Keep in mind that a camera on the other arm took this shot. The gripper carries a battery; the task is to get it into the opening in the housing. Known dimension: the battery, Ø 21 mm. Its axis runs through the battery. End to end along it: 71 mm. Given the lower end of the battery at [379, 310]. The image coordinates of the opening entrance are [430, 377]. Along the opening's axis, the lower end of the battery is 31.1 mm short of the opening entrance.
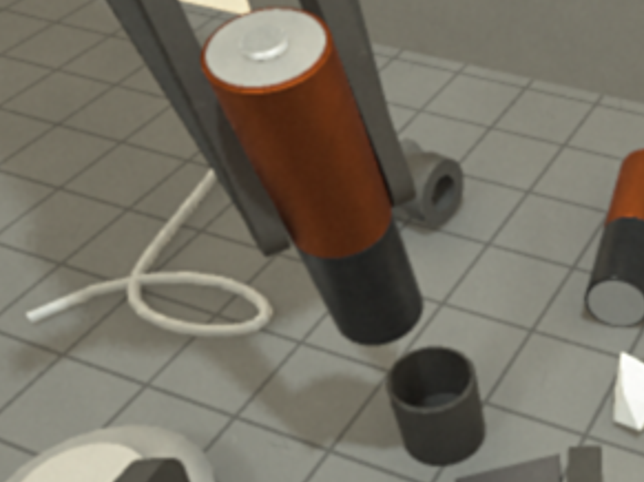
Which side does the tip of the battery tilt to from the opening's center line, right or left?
right
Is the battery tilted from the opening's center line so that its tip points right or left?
right
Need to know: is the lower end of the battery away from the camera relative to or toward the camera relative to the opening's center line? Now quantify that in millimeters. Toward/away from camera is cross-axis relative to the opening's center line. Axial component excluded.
toward, 4.2 mm
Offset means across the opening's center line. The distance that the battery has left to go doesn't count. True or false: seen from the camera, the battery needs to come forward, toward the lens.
False
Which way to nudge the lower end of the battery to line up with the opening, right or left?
right
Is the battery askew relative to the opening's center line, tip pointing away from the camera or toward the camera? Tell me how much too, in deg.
away, 8°
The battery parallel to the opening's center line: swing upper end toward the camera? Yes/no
no
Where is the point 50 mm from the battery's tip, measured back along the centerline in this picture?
[307, 143]
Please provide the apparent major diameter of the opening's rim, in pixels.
82 px
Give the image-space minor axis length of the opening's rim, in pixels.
59 px
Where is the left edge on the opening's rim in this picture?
[390, 387]
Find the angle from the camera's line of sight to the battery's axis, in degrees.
40°
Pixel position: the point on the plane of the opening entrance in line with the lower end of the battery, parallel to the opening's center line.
[404, 395]
